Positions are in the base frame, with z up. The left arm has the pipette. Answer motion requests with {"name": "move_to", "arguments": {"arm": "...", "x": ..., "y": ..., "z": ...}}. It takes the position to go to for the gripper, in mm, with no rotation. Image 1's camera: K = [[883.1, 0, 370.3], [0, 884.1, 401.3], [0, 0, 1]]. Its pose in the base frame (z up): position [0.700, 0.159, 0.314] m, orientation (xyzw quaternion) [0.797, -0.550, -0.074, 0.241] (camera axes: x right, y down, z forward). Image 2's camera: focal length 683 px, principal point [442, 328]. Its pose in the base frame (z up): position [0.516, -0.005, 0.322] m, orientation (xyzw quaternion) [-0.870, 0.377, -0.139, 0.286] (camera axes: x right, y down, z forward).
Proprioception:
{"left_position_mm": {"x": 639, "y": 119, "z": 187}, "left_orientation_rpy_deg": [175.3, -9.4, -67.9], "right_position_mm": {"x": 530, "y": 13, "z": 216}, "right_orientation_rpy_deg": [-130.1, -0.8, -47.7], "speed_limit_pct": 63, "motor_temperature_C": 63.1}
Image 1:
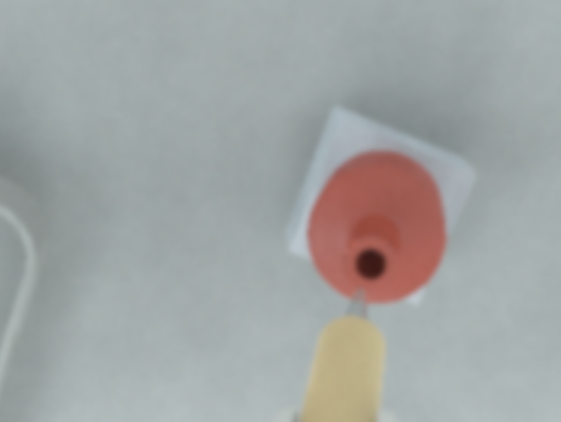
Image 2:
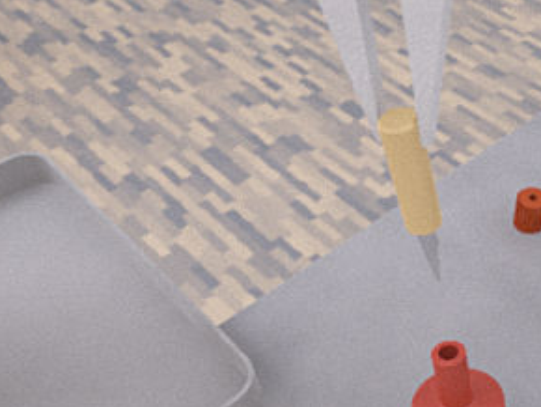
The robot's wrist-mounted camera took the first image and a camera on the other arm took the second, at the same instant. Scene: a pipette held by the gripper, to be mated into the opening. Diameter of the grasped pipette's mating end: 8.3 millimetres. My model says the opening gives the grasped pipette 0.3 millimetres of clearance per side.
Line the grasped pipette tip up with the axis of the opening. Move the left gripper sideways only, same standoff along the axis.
{"name": "move_to", "arguments": {"arm": "left", "x": 636, "y": 117, "z": 187}}
